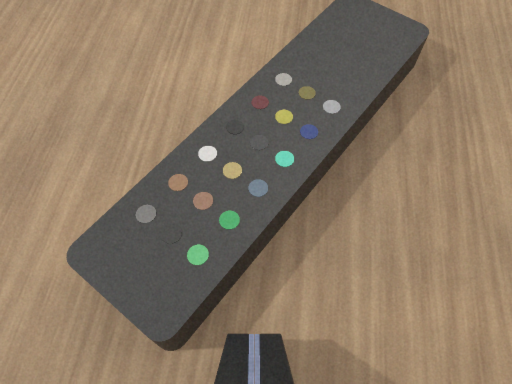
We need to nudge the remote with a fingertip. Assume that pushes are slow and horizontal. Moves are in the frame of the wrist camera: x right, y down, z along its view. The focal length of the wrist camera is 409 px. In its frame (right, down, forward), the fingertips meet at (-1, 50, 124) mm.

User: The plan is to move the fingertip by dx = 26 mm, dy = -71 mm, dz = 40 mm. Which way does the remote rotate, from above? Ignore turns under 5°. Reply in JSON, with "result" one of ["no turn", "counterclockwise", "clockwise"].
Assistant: {"result": "no turn"}
